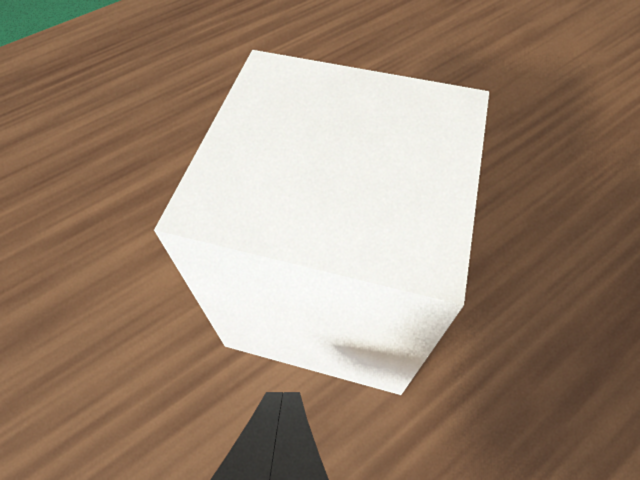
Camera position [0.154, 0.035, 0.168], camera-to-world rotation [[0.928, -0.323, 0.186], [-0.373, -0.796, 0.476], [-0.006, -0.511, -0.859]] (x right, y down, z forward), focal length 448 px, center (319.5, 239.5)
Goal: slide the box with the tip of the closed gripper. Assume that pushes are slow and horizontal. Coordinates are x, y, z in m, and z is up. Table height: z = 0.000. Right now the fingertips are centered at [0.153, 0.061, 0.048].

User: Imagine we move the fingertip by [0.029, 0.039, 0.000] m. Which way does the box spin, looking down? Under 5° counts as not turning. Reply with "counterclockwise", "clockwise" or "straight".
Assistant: straight

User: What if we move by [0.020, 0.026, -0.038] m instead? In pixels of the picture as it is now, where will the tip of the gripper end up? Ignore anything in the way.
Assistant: [319, 329]

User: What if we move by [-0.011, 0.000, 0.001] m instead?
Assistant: [244, 414]

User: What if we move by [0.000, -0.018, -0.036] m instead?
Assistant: [312, 479]
